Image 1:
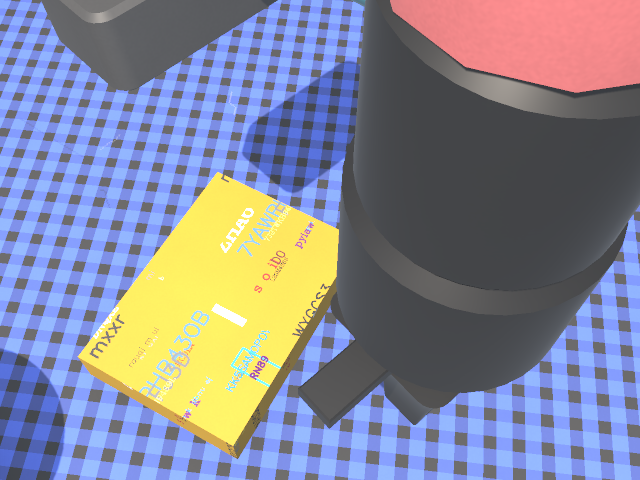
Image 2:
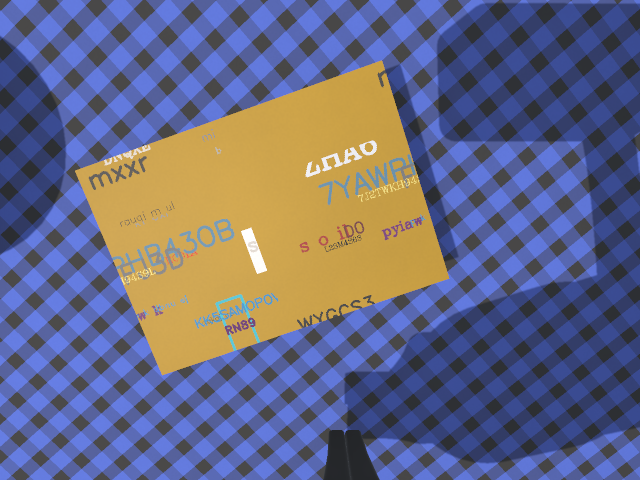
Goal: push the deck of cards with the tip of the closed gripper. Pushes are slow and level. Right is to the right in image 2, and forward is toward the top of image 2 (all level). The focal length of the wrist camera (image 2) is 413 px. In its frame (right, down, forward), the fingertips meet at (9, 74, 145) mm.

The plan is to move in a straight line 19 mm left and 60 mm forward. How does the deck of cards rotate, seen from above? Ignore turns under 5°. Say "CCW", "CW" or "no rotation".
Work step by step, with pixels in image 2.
The push goes from (344, 449) to (288, 283).
In image 2, it goes mostly up.
The center of mass is at (269, 222).
The push's line passes through the center of mass.
Pushing up, through the center of mass, slides it with almost no turn.
Answer: no rotation
